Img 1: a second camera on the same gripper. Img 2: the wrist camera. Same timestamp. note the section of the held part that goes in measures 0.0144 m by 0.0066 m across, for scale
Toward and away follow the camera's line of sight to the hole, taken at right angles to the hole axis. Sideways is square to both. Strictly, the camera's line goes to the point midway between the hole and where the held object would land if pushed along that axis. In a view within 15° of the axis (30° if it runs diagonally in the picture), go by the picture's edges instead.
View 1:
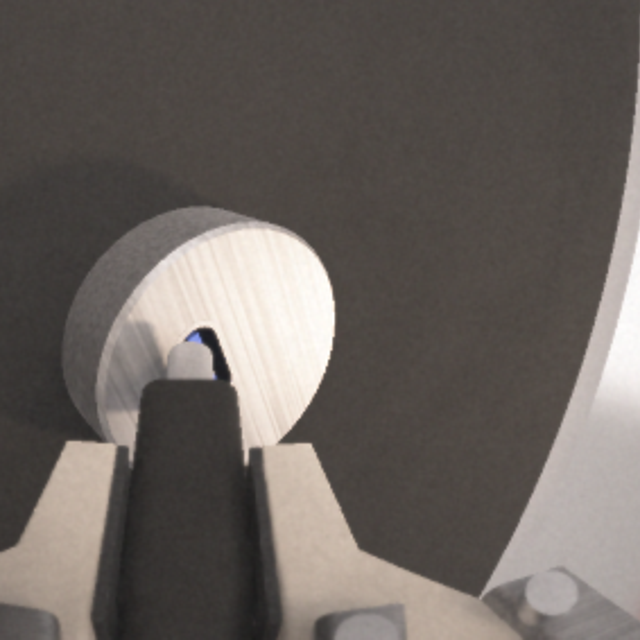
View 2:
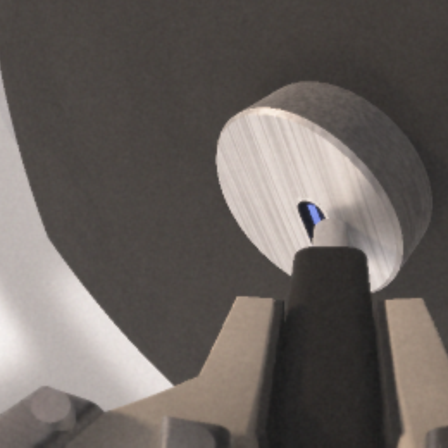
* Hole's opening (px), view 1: (206, 365)
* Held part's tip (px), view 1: (189, 378)
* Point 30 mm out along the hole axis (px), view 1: (347, 452)
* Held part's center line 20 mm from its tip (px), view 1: (188, 475)
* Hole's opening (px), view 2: (317, 230)
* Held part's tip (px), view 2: (330, 247)
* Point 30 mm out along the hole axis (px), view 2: (214, 326)
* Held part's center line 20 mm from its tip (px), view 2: (329, 320)
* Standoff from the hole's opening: 2.4 mm
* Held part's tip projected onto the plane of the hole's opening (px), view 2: (337, 239)
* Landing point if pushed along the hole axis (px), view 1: (181, 372)

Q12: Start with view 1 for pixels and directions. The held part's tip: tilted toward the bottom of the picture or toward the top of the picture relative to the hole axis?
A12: Up

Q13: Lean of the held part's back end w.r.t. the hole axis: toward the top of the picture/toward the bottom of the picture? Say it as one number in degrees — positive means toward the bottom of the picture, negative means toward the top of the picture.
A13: 30

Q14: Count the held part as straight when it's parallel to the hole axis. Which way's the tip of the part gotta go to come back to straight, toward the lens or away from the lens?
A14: Toward

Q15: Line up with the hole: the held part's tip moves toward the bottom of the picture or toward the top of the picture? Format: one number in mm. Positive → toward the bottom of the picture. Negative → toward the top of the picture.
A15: -3.2

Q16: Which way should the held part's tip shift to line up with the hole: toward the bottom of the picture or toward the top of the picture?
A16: Up

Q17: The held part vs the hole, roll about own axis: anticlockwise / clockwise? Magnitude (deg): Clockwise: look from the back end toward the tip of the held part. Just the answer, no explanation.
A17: 19° clockwise

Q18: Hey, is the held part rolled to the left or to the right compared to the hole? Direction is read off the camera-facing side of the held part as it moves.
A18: Right

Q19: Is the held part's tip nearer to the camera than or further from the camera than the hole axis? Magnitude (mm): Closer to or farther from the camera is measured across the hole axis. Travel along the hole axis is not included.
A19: 3.5 mm nearer
